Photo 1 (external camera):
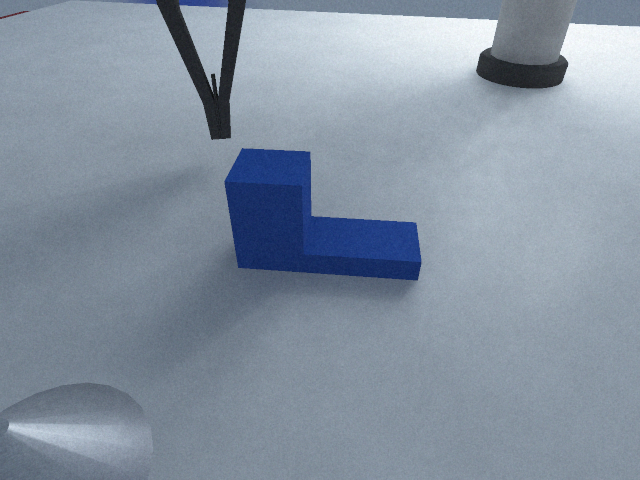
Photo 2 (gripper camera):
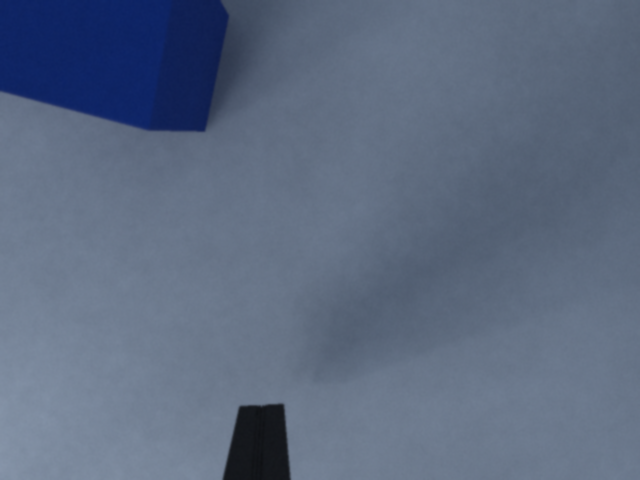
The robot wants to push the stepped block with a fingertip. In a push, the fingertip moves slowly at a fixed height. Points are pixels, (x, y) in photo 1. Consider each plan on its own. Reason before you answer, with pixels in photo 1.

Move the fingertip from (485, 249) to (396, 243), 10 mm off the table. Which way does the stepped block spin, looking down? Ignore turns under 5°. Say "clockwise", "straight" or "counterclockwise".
Center of mass: (299, 221)
The line of the push goes through the center of mass.
That leaves almost no lever to turn it.
Answer: straight

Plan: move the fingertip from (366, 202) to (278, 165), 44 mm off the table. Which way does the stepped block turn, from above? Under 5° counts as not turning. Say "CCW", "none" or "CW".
Center of mass: (299, 221)
Looking along the push, its line passes 6 mm right of the center of mass.
Pushing on the right turns it counterclockwise.
Answer: CCW

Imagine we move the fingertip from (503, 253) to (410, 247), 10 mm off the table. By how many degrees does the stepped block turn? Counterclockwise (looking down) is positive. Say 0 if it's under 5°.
Center of mass: (299, 221)
Looking along the push, its line passes 3 mm left of the center of mass.
That leaves almost no lever to turn it.
Answer: 0
